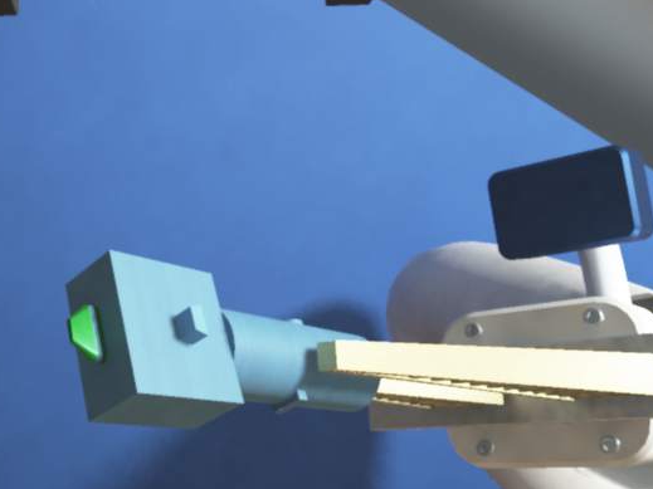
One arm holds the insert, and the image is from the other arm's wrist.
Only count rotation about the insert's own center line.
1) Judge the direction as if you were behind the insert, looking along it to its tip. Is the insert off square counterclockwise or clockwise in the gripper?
Clockwise

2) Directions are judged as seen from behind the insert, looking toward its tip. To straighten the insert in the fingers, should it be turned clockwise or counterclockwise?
Counterclockwise

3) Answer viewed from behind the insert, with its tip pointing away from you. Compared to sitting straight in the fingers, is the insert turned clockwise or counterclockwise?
Clockwise

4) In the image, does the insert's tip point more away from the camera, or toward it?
Toward
